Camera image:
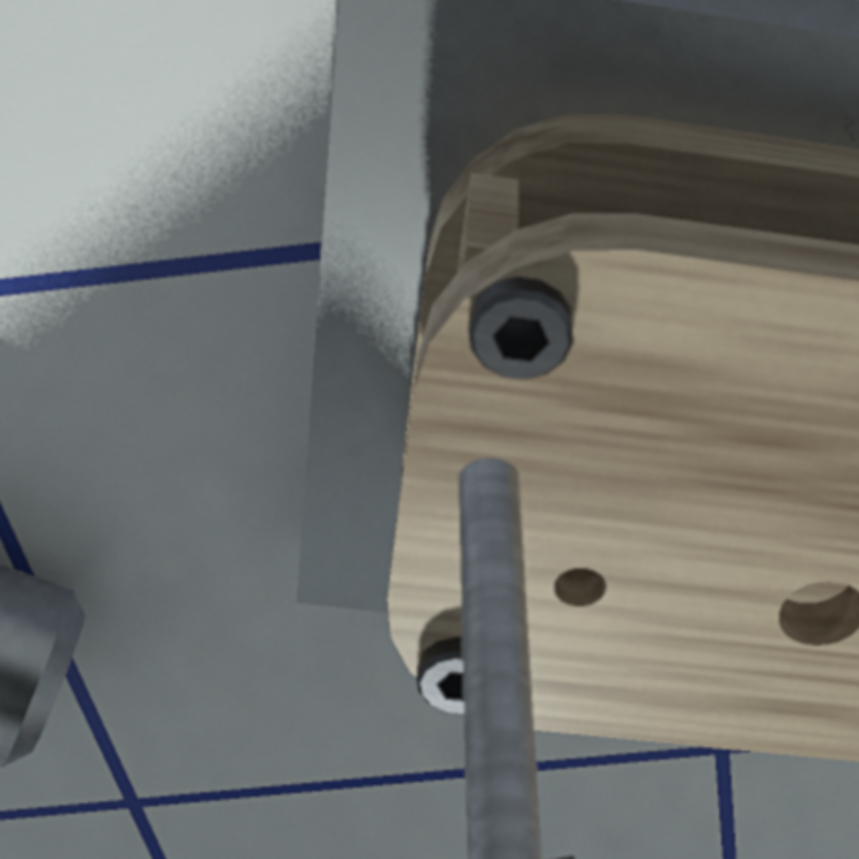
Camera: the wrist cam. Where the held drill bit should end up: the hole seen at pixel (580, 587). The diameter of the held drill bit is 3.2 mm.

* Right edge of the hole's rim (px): x=606, y=587
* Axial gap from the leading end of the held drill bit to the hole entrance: 10.4 mm
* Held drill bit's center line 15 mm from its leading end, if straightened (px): x=481, y=685
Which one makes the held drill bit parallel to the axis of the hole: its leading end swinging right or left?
Right
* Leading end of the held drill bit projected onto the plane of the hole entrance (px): x=492, y=361
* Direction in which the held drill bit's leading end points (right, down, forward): [-0.06, -0.77, 0.64]
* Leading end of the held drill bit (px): x=488, y=473
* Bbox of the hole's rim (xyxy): [553, 567, 606, 606]
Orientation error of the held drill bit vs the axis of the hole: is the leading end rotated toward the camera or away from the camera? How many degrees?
12° toward
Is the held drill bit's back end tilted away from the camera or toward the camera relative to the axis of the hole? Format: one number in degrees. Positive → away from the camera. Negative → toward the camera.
12
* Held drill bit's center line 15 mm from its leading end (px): x=499, y=727
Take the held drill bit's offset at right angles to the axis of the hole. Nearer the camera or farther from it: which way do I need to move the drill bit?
Farther from it.
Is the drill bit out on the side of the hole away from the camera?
No
